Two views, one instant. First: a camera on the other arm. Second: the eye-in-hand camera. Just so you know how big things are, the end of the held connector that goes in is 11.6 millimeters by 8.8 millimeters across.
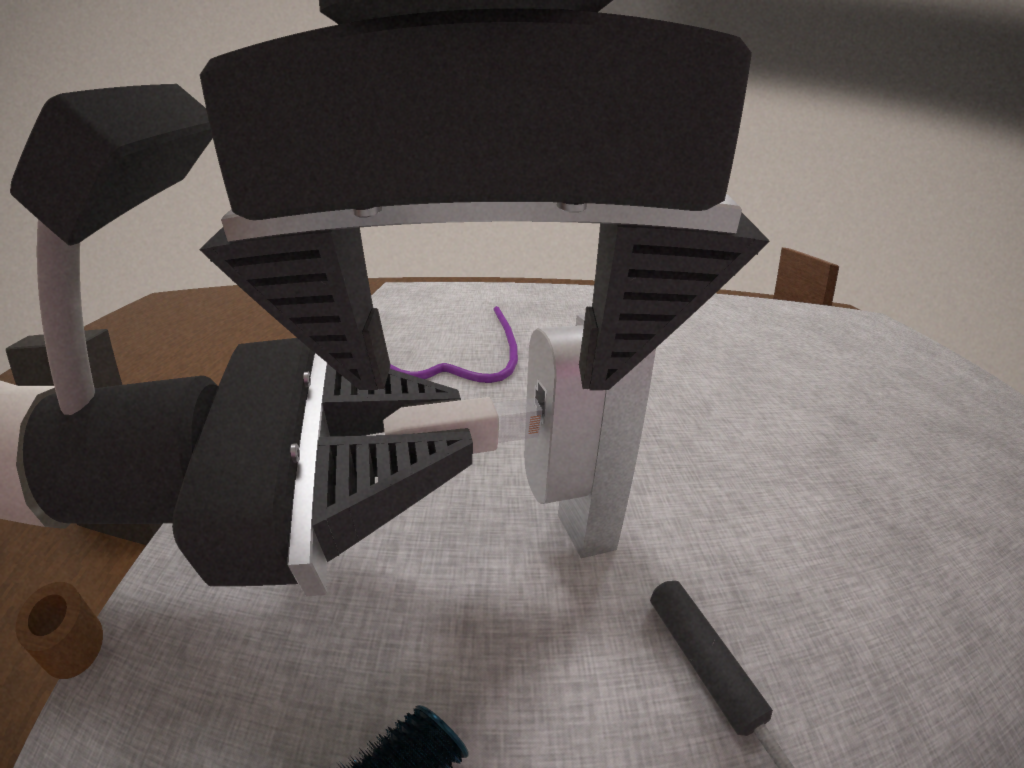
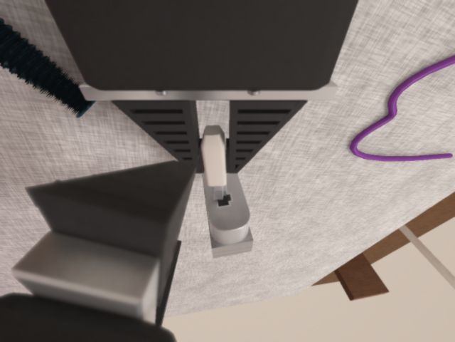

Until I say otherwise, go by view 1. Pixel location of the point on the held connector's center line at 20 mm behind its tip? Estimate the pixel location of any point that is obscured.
(478, 425)

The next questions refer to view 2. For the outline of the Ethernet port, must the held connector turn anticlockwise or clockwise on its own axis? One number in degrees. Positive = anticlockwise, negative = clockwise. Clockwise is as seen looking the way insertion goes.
11

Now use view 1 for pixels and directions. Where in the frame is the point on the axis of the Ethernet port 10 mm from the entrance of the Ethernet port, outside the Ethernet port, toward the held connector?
(511, 406)

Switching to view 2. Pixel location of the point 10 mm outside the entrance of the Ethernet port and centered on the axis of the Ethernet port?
(222, 188)

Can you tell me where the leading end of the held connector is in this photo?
(218, 193)

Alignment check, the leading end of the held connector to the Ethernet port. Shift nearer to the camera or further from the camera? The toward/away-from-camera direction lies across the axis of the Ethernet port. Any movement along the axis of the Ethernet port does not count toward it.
nearer

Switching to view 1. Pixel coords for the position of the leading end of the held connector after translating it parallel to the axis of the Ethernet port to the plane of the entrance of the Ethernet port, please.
(541, 416)

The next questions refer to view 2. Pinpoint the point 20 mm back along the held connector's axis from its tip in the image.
(216, 172)

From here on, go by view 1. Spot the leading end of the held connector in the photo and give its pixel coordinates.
(537, 417)

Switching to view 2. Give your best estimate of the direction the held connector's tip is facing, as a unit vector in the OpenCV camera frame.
[0.03, 0.72, 0.69]

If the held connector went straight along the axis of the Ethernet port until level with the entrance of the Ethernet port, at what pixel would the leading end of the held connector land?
(218, 194)

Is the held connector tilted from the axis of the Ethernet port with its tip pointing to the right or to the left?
right

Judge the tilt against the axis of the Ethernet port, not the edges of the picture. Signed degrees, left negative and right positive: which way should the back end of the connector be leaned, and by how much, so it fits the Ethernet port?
+2°

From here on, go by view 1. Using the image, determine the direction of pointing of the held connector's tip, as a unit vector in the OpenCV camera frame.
[0.96, -0.11, 0.27]

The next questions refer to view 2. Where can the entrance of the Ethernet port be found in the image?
(222, 198)

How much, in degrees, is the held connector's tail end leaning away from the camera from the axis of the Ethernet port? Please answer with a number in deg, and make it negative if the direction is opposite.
0

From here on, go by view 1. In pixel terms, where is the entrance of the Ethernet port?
(540, 403)
